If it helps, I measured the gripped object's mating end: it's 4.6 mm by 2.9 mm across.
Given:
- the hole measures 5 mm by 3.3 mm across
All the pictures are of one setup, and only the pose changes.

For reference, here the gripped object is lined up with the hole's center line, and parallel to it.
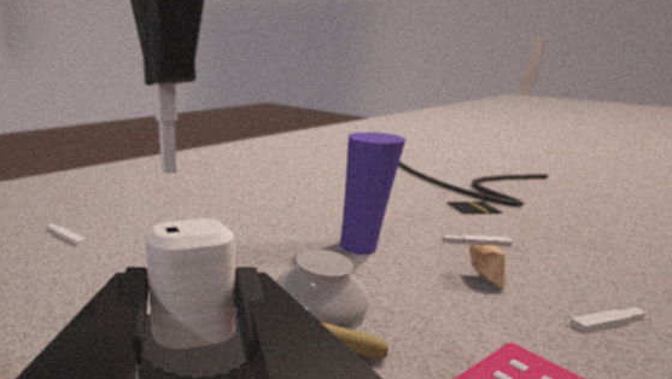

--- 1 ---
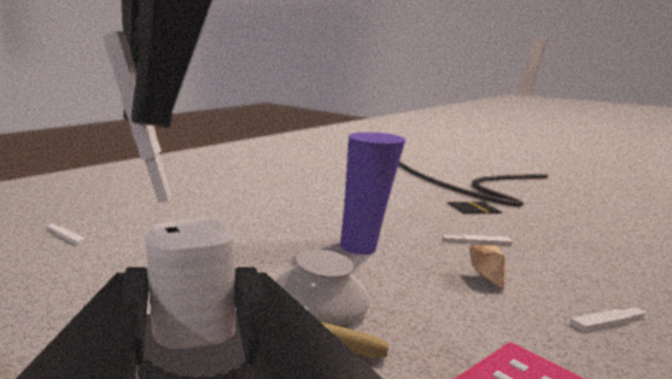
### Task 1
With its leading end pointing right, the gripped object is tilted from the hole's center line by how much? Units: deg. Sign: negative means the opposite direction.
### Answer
+14
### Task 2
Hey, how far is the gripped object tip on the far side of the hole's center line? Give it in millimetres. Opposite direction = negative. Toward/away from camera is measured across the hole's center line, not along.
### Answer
+7.3
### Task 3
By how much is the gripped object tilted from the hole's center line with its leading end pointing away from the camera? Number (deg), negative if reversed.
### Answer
+2

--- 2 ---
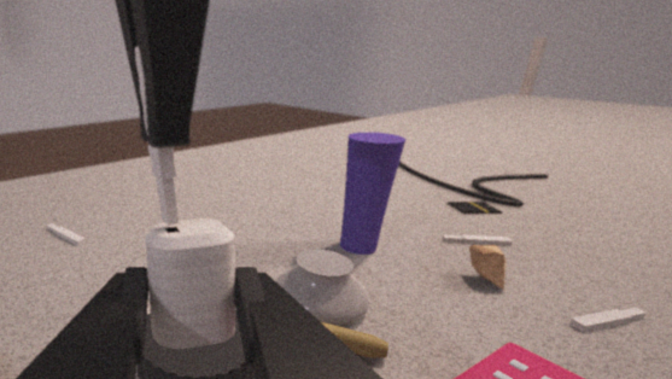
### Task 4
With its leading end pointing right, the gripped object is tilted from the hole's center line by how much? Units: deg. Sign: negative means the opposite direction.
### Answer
+4
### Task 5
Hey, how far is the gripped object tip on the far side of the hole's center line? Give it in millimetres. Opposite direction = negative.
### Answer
+1.9
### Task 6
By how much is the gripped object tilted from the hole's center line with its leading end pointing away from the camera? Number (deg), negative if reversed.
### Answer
+4

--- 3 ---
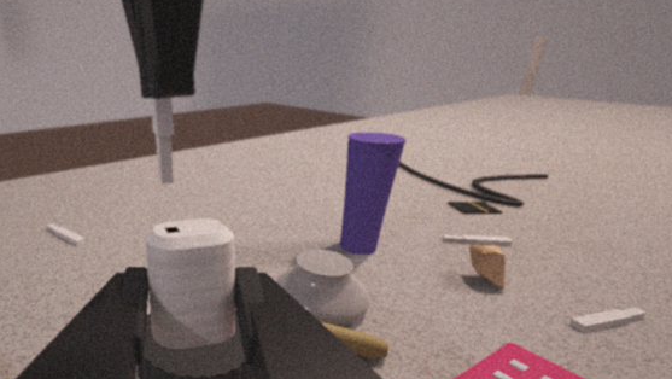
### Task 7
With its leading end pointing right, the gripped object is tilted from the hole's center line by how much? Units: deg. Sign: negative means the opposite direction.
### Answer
0
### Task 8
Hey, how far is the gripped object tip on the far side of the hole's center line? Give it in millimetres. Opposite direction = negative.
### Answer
+2.8
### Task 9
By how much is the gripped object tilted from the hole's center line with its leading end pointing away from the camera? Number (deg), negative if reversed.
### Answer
+10

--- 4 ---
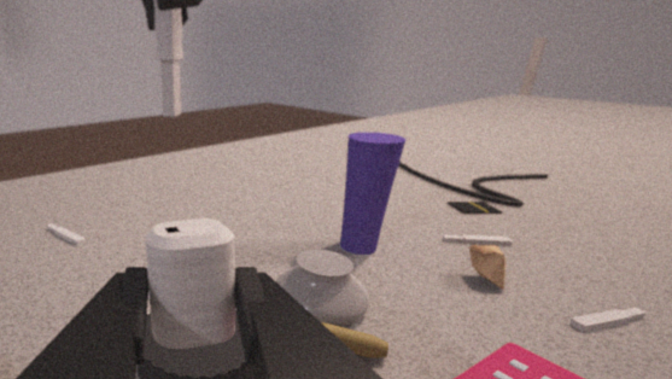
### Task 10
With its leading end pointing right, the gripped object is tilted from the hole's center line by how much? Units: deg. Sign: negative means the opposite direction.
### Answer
-1
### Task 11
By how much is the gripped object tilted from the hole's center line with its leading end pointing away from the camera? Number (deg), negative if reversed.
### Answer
+6

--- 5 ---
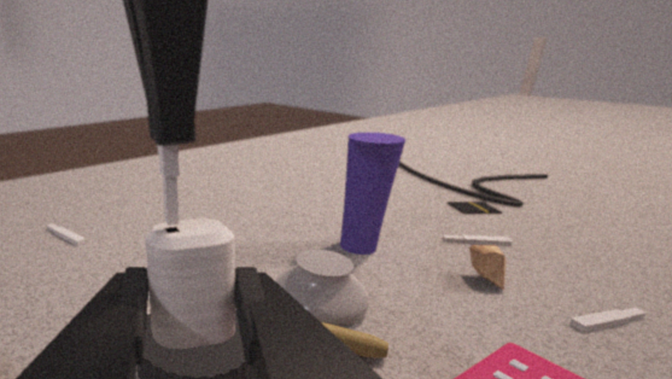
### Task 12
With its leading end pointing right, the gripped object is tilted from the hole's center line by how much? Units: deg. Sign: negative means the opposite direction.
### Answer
0
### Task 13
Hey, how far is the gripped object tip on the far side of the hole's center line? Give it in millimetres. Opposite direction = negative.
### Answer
0.0
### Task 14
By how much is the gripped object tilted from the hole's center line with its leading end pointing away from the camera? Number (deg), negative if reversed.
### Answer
0
